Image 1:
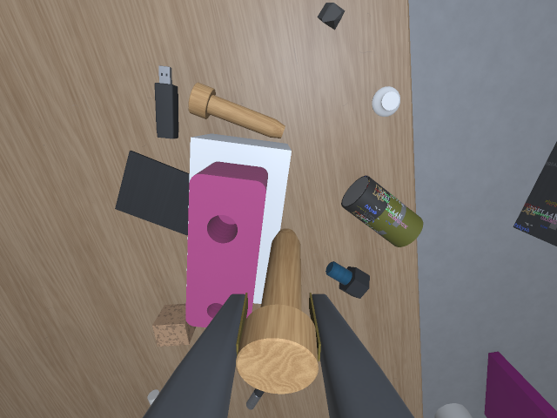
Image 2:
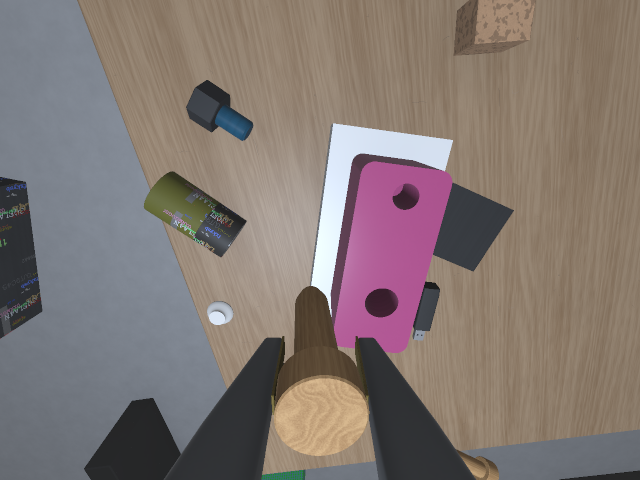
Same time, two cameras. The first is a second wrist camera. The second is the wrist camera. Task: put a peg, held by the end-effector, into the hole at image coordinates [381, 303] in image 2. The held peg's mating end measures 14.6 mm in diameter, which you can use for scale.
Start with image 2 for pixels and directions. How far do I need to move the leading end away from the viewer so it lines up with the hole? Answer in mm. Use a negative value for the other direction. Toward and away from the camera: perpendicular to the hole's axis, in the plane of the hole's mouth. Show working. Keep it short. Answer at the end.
Image 2: leading end at [310, 296], hole at [381, 303]
Image 1: leading end at [286, 236], hole at [222, 229]
Let g be the gap along the axis, d the offset away from image 2's camera, and s the offset to the right in image 2
s ≈ -32.7 mm
In image 2 it looks -12.2 mm out along the axis: 0.55 g + 0.82 d + 0.17 s = -12.2
In image 1 it looks -10.5 mm out along the axis: 0.42 g - 0.74 d + 0.53 s = -10.5
Solving: g = 0.9 mm, d = -8.7 mm
So: 8.7
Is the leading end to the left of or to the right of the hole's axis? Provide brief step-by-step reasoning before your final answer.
Leading end at [310, 296], hole at [381, 303]
Gap along the axis ≈ 0.9 mm
Pushed straight in, it lands at [310, 295]
Its miss has a component of 68.9 px to the left
Scale that way ≈ 2.11 px/mm
Offset = 68.9 / 2.11 = 32.7 mm
So: Left
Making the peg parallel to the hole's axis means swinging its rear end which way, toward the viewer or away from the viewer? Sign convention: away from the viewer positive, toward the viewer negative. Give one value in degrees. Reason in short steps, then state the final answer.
If it were straight, the peg would be seen about 31° from end-on
It's seen about 24° from end-on
Its rear end leans 31 - 24 = 7° toward the viewer, so its leading end points away from the viewer
So: 7
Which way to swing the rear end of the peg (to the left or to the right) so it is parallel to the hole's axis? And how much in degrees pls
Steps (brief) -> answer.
Leading end at [310, 296]
50 mm back along its center line: [316, 361]
If it were straight, that would be at [304, 377]
The difference has a component of 15.0 px to the right
At about 3.15 px/mm, that's 15.0 / 3.15 = 4.8 mm
Its rear end leans asin(4.8 / 50) = 6° that way, so its leading end points to the left
So: Left, 6°
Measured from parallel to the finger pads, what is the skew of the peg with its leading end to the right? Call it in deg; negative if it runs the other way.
-4
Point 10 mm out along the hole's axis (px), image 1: [218, 237]
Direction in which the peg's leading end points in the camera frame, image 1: [0.07, -0.42, 0.91]
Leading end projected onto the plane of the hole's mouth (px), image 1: [286, 236]
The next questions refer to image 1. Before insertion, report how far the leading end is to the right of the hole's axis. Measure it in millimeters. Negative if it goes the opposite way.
33.8
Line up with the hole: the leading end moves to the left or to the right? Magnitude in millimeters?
Left, 33.8 mm
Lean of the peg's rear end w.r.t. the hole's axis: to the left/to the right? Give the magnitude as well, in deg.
Left, 3°
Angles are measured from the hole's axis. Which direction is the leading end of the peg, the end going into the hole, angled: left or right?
right
